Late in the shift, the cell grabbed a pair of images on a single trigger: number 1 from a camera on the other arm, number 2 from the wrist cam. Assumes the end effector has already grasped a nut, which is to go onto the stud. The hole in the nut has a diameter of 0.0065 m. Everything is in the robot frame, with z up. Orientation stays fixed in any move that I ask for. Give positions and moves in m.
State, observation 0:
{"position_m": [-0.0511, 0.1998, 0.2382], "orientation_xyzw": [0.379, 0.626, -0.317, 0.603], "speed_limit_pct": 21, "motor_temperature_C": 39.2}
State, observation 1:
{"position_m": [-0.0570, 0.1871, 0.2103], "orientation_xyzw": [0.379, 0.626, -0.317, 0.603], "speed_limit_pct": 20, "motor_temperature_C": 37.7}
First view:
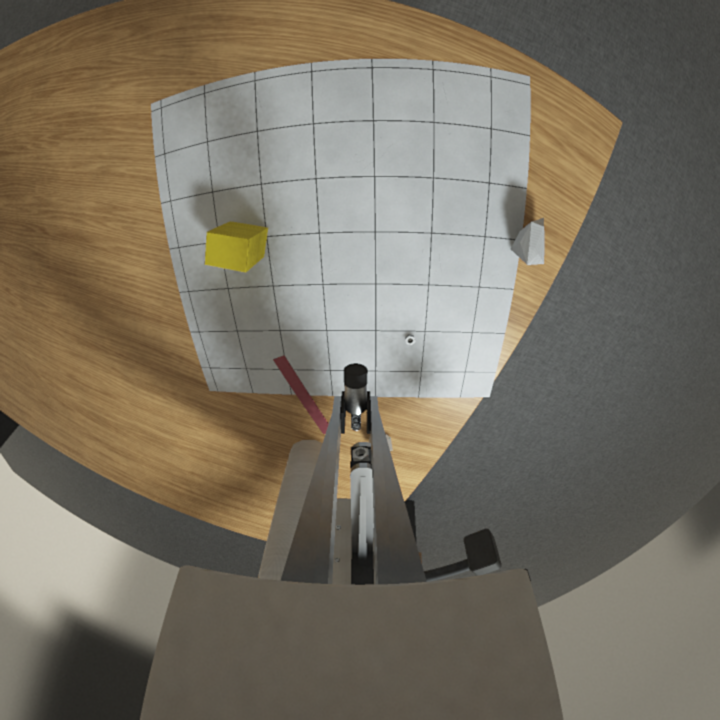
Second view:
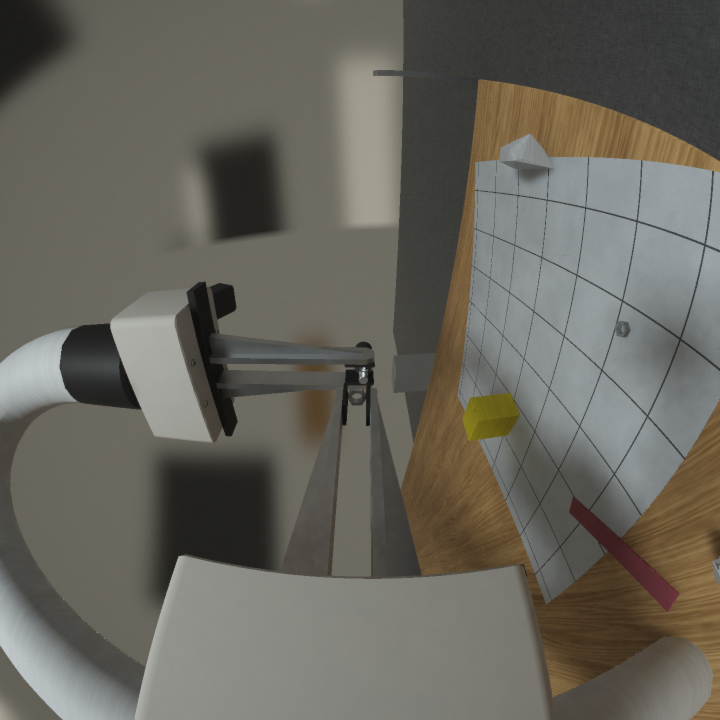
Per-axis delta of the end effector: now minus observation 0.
[-0.0059, -0.0127, -0.0279]
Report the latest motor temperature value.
37.7 C
